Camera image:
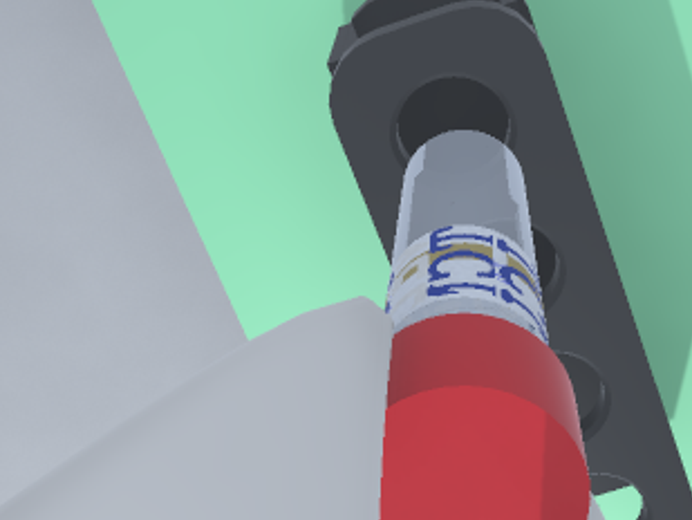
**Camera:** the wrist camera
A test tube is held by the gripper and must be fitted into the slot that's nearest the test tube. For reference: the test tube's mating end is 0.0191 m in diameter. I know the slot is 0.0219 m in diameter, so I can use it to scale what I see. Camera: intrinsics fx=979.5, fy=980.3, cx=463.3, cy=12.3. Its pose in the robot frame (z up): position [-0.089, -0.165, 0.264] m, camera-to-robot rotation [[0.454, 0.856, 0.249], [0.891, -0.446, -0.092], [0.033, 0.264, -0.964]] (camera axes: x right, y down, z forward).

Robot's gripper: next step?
Move the test tube 1.2 mm left and 3.7 mm to the far side. Then push it straight in.

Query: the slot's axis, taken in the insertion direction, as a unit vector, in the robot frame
[0.00, 0.00, -1.00]

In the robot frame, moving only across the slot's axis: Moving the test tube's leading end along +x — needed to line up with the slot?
yes

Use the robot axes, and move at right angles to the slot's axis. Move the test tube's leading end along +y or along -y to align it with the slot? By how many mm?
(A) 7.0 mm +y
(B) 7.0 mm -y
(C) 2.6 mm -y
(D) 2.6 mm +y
C

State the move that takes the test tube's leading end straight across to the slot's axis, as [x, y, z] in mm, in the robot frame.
[2.9, -2.6, 0.0]

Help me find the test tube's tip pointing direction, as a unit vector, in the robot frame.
[0.04, 0.02, -1.00]

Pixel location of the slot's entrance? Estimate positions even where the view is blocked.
(453, 133)

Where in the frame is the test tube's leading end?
(463, 184)

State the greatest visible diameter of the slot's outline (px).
114 px

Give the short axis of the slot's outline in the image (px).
106 px

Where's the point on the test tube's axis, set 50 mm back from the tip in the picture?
(463, 368)

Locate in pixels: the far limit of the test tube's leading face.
(467, 233)

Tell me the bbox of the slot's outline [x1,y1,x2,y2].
[396, 79, 510, 185]

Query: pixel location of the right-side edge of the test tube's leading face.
(517, 181)

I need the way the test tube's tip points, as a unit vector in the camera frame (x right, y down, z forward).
[0.00, -0.24, 0.97]

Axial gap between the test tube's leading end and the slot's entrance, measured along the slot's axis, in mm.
30.6 mm

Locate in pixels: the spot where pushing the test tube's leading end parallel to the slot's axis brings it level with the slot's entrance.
(458, 114)

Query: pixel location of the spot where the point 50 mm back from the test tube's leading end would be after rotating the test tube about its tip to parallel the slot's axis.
(478, 379)

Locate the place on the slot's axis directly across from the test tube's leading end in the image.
(457, 205)
